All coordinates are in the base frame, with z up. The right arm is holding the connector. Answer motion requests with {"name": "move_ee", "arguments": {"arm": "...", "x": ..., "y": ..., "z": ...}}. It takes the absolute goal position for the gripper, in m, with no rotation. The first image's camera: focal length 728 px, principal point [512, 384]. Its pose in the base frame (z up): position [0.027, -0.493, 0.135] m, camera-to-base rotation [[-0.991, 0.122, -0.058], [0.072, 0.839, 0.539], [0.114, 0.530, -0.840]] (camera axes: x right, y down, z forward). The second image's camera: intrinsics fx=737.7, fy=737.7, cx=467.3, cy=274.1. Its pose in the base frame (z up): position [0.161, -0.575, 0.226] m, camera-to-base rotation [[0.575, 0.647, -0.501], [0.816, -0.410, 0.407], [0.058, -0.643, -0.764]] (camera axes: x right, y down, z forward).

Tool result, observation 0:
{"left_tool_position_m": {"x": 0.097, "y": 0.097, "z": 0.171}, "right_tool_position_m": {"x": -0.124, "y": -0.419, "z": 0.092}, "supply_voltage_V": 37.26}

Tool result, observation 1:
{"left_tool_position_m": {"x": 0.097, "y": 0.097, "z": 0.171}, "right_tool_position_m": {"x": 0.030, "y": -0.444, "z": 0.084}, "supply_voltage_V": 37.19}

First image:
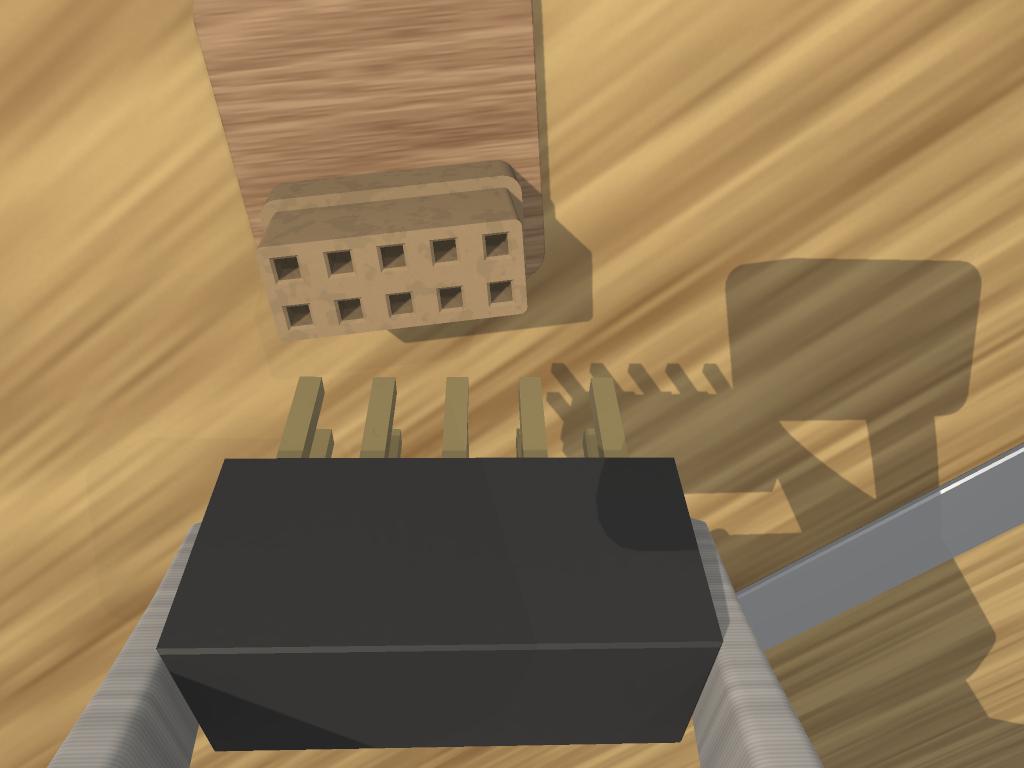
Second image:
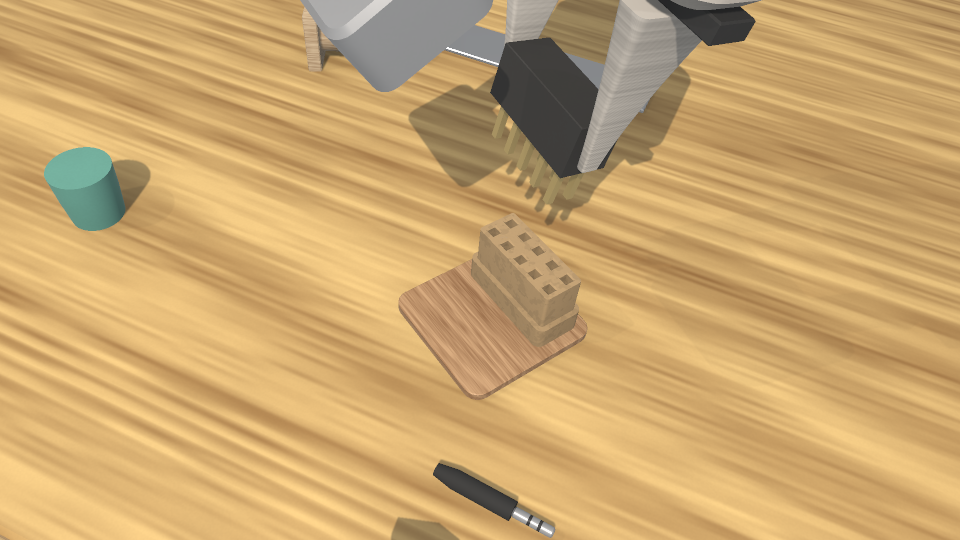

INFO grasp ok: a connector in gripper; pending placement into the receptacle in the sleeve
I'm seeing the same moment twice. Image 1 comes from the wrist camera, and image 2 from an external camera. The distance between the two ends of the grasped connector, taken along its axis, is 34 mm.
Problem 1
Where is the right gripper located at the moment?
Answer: {"x": 0.030, "y": -0.444, "z": 0.084}

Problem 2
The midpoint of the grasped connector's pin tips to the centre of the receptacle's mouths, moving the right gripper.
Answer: {"name": "move_ee", "arguments": {"arm": "right", "x": 0.038, "y": -0.445, "z": 0.048}}

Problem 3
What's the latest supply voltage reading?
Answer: 37.19 V
